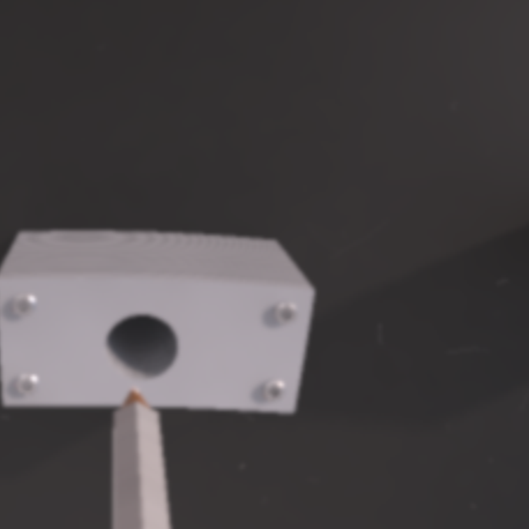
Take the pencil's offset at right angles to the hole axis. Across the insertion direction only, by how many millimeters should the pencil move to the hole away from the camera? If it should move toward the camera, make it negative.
-4.2 mm
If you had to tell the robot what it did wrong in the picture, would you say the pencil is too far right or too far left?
I'd say it's too far left.
